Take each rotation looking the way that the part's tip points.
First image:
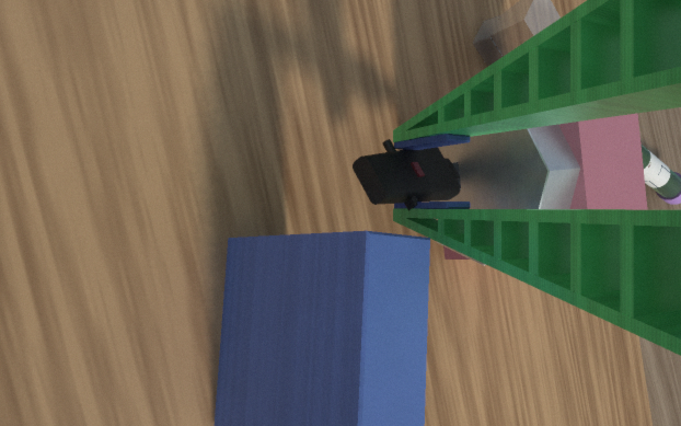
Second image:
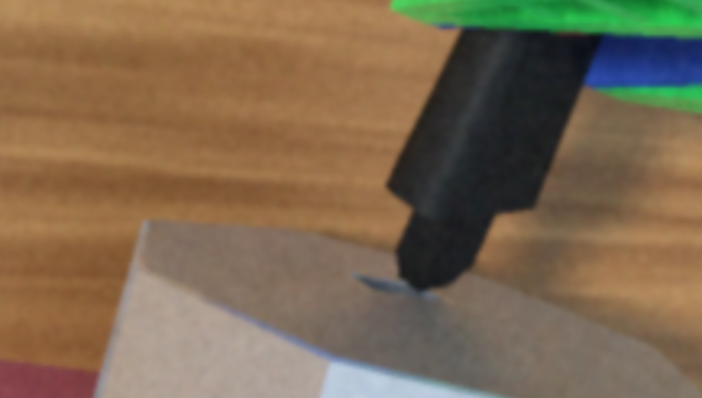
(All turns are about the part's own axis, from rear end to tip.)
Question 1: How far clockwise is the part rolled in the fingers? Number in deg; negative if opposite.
-30
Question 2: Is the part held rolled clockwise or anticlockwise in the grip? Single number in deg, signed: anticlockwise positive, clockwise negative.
+30
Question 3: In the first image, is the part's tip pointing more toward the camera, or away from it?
Away
